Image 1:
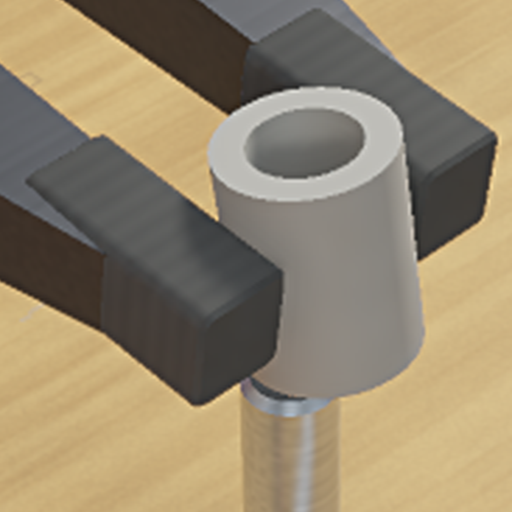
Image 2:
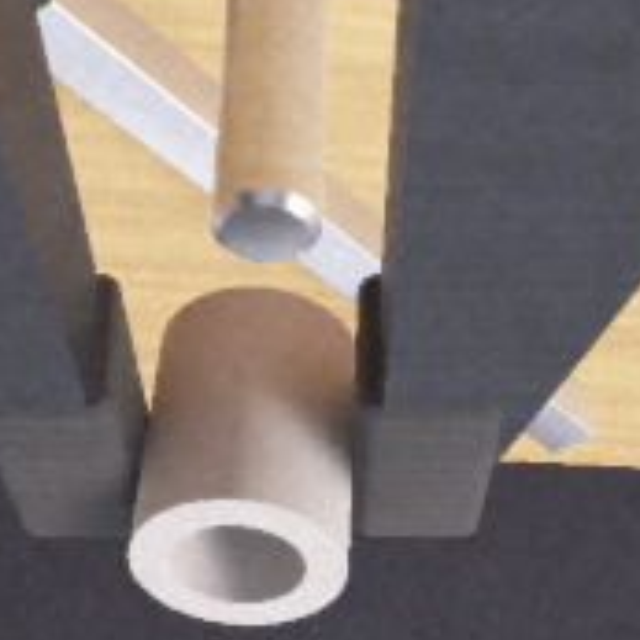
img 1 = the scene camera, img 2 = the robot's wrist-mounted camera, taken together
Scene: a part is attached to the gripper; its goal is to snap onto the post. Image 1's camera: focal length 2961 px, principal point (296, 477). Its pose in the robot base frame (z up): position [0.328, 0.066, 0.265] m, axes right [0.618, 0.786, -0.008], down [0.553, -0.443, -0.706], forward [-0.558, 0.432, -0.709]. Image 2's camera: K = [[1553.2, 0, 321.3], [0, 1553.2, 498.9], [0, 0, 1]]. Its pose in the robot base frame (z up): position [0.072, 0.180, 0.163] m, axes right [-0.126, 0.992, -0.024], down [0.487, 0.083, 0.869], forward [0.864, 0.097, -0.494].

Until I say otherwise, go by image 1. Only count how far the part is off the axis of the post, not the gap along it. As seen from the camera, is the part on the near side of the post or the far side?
near

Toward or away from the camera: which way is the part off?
Toward the camera

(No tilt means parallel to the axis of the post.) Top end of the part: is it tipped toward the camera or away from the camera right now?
away

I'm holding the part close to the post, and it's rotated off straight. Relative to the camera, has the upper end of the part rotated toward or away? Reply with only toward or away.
away

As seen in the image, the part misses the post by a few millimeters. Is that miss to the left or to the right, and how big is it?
To the right, 3.8 mm

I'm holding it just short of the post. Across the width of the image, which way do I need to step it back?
To the left.

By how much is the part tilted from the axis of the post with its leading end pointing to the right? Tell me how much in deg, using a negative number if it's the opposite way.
6

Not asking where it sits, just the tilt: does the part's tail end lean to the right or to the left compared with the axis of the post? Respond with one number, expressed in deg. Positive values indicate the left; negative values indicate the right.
6

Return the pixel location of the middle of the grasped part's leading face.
(332, 341)

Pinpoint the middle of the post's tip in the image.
(289, 373)

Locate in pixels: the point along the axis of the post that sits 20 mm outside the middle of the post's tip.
(287, 204)

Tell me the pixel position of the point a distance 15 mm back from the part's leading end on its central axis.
(313, 203)

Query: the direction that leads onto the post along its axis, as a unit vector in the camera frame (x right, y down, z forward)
[0.01, 0.71, 0.71]

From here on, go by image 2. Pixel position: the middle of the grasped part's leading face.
(259, 353)

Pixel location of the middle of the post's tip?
(265, 235)

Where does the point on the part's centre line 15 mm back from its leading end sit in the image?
(244, 498)

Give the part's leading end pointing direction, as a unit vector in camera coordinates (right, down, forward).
[0.05, -0.80, 0.60]

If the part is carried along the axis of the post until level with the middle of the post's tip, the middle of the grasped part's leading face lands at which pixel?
(263, 278)

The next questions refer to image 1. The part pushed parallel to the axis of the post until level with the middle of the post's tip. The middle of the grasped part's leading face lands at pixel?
(332, 405)
